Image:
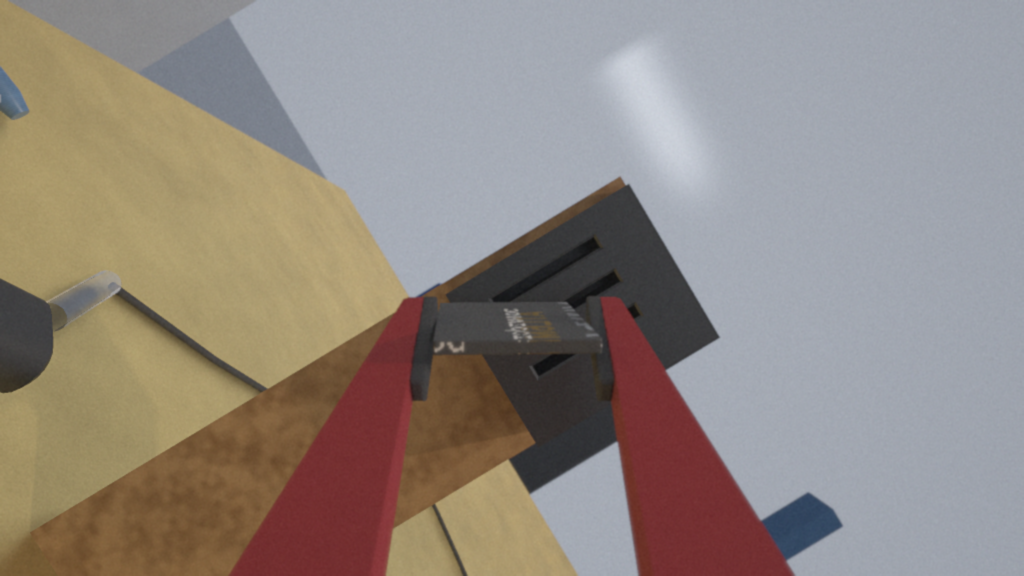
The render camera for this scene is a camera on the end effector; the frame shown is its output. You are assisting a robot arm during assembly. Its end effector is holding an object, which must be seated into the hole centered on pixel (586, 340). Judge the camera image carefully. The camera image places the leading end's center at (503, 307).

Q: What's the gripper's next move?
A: Swing the object's tail end 3.4° left and 6.6° toward the top of the picture, pivoting on its leading end. Twist it 31.1° counterclockwise, as seen from its tail end. Shift the object 17.0 mm right and 7.3 mm toward the bottom of the picture. Then guide it straight in.
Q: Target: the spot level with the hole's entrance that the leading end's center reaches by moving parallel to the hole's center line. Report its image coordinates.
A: (503, 305)
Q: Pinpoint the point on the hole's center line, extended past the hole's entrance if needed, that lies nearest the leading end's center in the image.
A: (592, 345)
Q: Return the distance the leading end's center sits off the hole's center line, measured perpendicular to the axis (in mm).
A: 18.5
